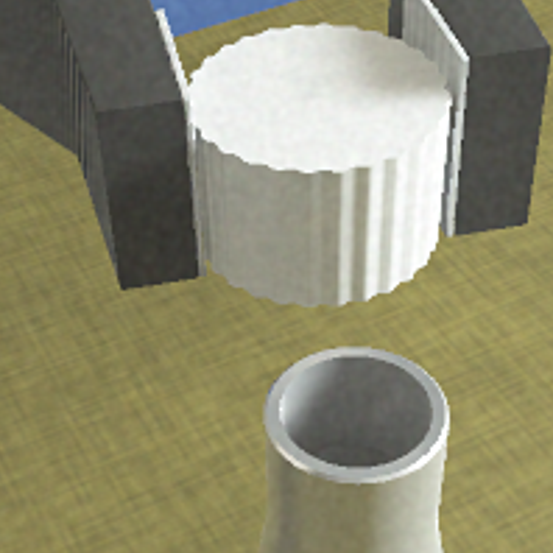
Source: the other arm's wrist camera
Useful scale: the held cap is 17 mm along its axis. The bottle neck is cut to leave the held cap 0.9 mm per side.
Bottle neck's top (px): [355, 409]
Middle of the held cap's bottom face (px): [316, 225]
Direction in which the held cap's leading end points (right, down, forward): [0.04, 0.70, 0.71]
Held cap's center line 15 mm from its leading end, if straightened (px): [316, 108]
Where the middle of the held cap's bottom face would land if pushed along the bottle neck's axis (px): [315, 345]
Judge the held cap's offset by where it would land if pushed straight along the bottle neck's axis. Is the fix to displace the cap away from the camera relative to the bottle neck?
No
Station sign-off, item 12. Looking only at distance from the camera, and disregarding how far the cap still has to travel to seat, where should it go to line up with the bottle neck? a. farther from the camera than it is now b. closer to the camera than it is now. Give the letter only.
b
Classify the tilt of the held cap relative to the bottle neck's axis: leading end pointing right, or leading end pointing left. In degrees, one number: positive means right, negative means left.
0.0
